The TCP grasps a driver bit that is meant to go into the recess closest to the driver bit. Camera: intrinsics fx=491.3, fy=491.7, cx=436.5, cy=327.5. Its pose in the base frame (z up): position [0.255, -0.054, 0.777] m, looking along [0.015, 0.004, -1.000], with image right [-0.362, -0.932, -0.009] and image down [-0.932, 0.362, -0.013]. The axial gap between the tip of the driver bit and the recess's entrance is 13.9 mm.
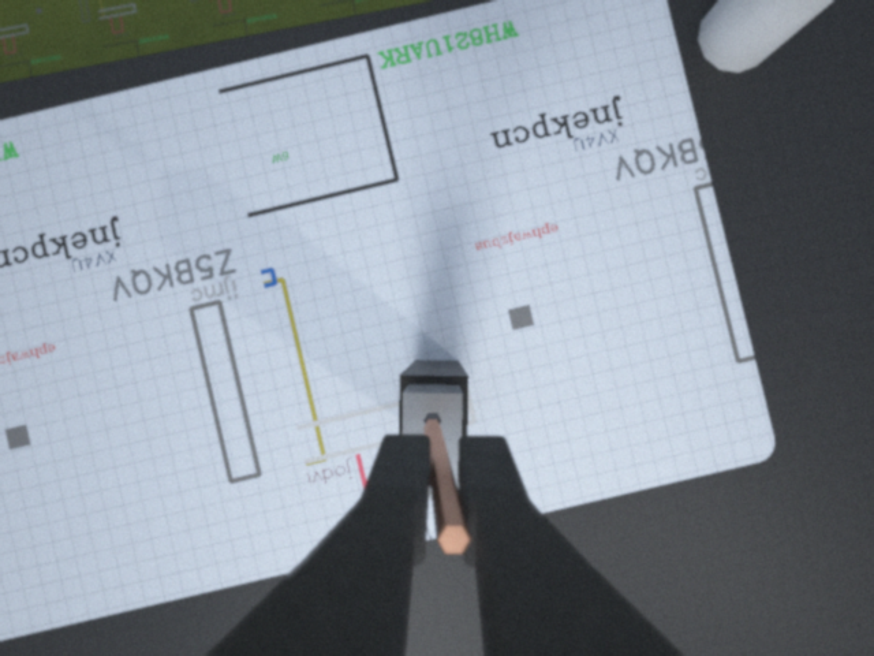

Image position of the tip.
[432, 427]
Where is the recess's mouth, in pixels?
[432, 420]
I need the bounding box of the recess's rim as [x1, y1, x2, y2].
[423, 412, 441, 428]
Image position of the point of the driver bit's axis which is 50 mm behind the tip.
[443, 484]
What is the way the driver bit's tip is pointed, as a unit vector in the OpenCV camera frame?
[-0.05, -0.02, 1.00]
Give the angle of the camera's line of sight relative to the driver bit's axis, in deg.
13°
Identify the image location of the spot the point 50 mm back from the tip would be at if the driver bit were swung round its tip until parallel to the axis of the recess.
[427, 476]
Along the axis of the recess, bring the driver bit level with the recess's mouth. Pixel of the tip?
[433, 418]
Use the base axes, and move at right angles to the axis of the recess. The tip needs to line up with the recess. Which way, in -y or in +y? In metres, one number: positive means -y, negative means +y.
0.000
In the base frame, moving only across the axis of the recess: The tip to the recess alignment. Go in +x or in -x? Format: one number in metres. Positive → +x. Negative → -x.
0.000
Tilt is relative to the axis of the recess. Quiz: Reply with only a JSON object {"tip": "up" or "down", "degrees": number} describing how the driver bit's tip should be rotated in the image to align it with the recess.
{"tip": "down", "degrees": 2}
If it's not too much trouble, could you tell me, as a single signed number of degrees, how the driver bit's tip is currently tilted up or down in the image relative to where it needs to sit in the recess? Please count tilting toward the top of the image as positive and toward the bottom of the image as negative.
+2°
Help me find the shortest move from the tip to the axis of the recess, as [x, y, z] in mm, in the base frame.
[-0.5, 0.3, 0.0]
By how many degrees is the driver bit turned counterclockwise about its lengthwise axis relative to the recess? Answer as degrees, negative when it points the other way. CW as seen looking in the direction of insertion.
0
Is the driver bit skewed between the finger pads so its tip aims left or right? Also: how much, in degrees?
left, 3°
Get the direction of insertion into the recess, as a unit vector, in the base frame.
[0.00, 0.00, -1.00]
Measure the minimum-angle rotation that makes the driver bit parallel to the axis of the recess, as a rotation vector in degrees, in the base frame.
[-3, 3, 0]
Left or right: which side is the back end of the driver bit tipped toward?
Right
